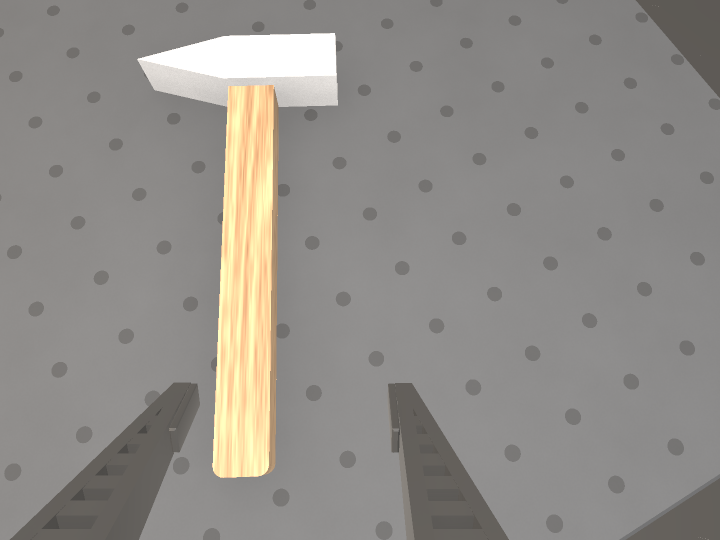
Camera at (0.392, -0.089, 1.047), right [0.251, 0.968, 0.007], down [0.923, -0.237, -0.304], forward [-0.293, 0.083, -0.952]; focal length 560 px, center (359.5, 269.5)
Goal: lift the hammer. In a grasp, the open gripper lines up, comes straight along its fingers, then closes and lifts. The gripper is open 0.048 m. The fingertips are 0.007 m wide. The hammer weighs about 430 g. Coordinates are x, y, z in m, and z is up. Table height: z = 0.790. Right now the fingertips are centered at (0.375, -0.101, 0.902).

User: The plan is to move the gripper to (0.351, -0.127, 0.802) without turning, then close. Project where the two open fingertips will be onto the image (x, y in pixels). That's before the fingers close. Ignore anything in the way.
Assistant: (192, 378) and (303, 378)

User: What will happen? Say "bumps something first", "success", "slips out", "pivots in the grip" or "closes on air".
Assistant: pivots in the grip

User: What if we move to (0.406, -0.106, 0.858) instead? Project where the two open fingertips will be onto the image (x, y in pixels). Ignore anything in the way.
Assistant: (237, 512) and (391, 512)
